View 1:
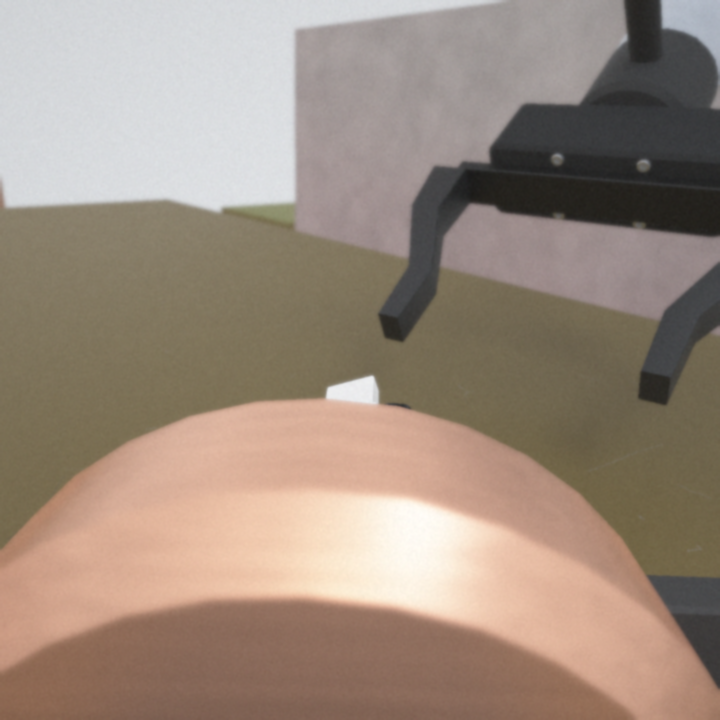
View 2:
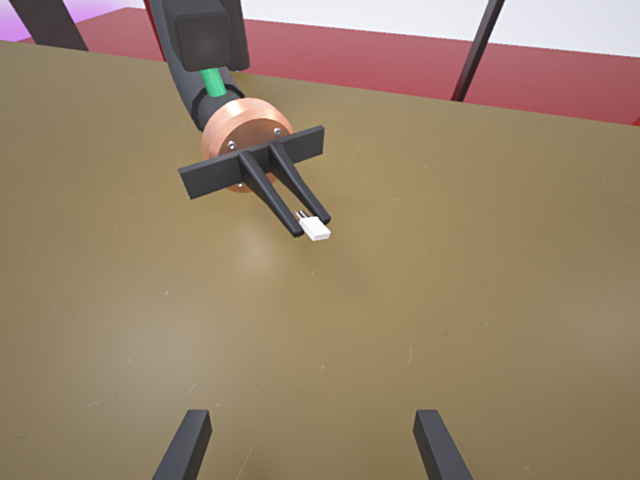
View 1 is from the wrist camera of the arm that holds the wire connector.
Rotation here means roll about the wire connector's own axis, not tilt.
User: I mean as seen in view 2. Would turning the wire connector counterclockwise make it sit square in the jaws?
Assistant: yes
